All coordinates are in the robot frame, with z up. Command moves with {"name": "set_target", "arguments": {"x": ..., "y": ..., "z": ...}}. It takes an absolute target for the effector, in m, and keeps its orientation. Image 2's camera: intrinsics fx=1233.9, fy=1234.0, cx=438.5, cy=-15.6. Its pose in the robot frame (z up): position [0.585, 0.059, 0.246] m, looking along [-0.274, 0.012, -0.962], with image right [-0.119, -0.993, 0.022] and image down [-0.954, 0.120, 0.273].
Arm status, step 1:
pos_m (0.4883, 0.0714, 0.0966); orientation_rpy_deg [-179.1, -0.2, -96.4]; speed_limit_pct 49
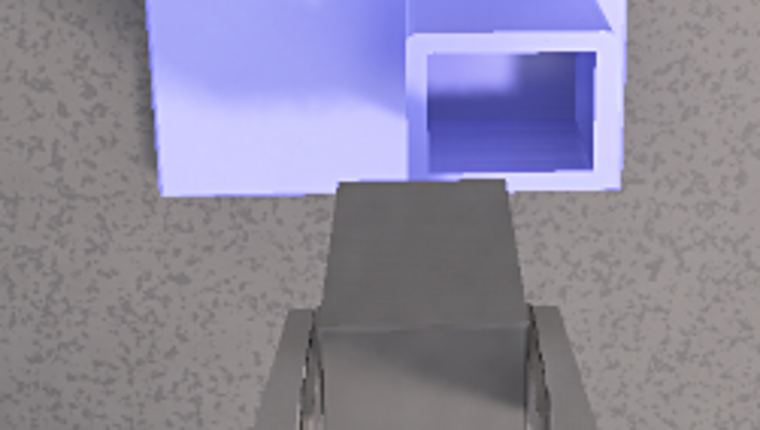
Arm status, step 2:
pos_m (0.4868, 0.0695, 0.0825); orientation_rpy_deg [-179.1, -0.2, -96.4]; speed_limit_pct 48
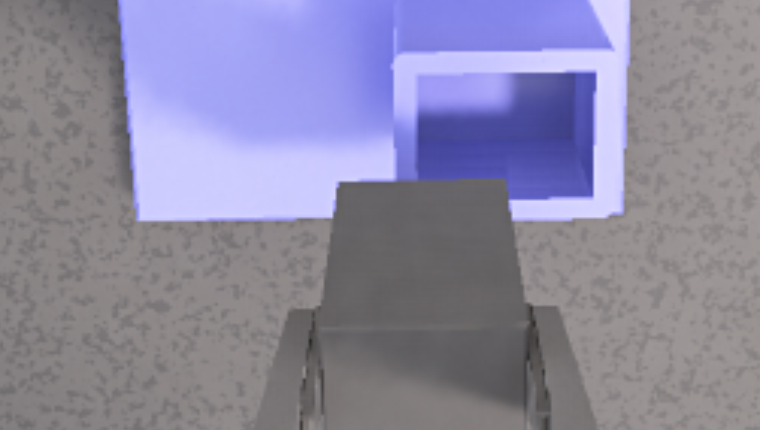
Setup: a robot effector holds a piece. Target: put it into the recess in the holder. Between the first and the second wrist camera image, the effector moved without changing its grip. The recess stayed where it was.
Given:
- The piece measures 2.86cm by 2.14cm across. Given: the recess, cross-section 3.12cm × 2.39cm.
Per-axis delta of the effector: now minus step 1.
(-0.0015, -0.0019, -0.0141)
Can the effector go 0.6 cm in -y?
{"name": "set_target", "arguments": {"x": 0.4868, "y": 0.0635, "z": 0.0825}}
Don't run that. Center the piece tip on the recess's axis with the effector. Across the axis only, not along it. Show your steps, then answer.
Now at (0.4868, 0.0695, 0.0825)
Move by (0.0136, -0.0164, 0.0000)
x: 0.4868 + 0.0136 = 0.5004
y: 0.0695 - 0.0164 = 0.0531
z: 0.0825 + 0.0000 = 0.0825
So: {"name": "set_target", "arguments": {"x": 0.5004, "y": 0.0531, "z": 0.0825}}
